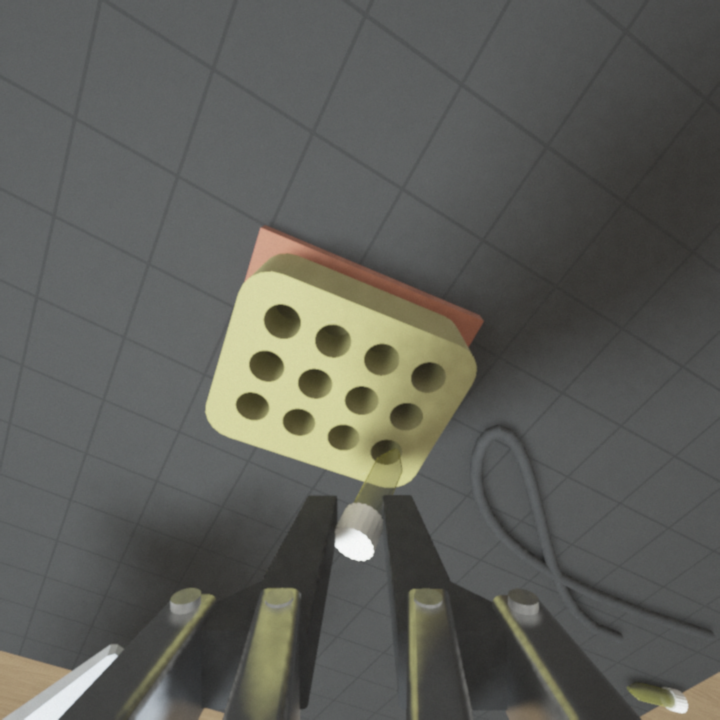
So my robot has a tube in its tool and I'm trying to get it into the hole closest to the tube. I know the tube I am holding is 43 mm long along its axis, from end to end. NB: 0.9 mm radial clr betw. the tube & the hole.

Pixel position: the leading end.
(396, 451)
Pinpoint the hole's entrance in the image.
(386, 452)
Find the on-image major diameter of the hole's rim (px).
32 px
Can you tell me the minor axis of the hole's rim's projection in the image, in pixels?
25 px
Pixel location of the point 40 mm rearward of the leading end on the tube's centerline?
(356, 536)
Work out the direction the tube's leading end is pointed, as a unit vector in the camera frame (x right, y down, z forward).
[0.36, -0.42, 0.83]
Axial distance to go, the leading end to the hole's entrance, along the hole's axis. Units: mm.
1.8 mm
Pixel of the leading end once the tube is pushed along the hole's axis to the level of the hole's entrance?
(395, 448)
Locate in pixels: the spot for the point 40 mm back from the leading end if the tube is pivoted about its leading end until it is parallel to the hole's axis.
(406, 543)
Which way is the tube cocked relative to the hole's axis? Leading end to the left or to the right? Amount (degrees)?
right, 21°
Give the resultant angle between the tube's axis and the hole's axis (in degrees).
21°
